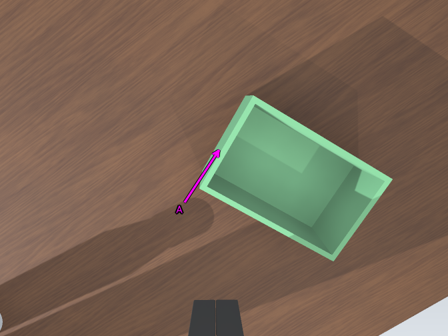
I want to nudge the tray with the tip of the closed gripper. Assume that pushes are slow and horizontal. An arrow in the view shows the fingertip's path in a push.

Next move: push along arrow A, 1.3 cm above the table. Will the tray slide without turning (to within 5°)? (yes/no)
no
